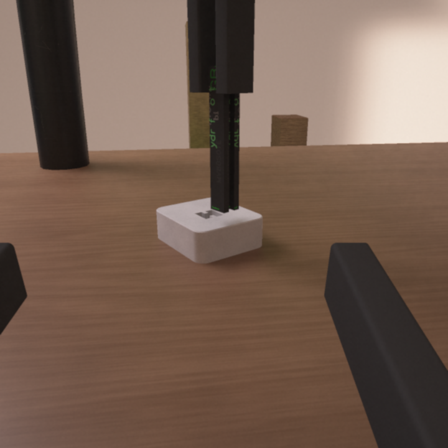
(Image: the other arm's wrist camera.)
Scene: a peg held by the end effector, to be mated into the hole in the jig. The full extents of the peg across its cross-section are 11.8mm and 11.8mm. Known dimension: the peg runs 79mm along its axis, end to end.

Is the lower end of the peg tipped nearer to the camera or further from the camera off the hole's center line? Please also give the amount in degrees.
0 degrees
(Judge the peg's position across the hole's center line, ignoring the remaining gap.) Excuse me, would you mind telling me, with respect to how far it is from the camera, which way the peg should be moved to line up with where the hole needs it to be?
Farther from the camera
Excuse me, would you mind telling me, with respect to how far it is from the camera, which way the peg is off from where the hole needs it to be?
Too near the camera
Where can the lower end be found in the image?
(224, 209)
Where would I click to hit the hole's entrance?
(208, 214)
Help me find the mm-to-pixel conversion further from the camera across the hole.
0.5
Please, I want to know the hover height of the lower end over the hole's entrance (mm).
8
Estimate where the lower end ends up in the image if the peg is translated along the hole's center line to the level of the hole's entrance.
(224, 221)
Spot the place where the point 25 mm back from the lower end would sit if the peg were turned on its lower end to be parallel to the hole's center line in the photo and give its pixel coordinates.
(224, 167)
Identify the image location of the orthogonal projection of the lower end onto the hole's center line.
(208, 202)
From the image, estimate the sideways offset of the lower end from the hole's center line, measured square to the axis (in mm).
17
